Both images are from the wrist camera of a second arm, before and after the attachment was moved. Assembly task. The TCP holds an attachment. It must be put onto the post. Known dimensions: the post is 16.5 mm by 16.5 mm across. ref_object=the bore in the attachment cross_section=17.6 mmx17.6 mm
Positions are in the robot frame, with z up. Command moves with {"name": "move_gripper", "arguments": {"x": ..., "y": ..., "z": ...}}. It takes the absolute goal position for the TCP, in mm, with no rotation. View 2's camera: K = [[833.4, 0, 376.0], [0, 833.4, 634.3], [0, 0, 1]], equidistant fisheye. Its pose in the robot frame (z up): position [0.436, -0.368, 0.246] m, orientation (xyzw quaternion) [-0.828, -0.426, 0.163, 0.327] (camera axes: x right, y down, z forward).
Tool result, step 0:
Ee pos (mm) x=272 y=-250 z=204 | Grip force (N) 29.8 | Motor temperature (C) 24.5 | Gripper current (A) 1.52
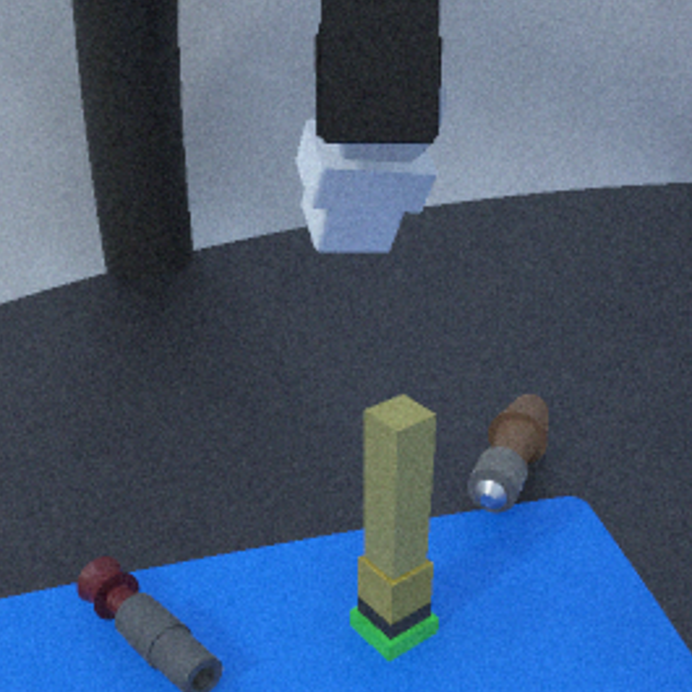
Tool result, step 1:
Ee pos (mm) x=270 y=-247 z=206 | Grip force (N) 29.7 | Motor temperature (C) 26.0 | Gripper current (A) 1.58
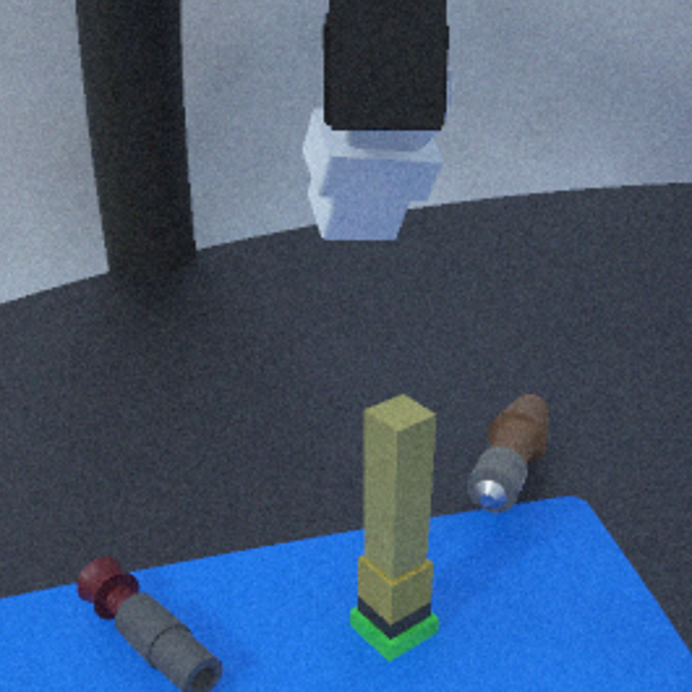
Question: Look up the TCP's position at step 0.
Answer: x=272 y=-250 z=204
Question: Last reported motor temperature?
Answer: 26.0 C
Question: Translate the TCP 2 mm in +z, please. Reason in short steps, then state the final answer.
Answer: Now at x=270 y=-247 z=206
Move by x=0 y=0 z=2
x: 270 + 0 = 270
y: -247 + 0 = -247
z: 206 + 2 = 208
Answer: {"name": "move_gripper", "arguments": {"x": 270, "y": -247, "z": 208}}
